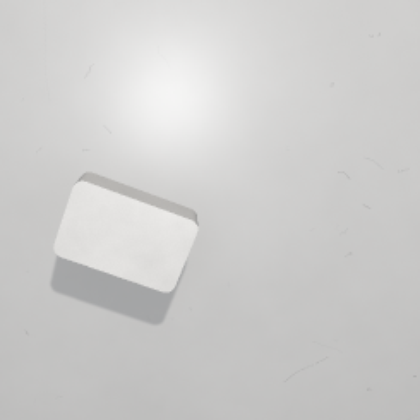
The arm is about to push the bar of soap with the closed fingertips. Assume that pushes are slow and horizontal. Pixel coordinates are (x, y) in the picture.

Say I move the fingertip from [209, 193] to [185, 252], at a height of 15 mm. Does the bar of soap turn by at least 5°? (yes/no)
yes

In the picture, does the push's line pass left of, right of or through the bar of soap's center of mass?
Right of it

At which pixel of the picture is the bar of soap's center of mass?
[127, 232]

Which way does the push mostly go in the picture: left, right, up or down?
down
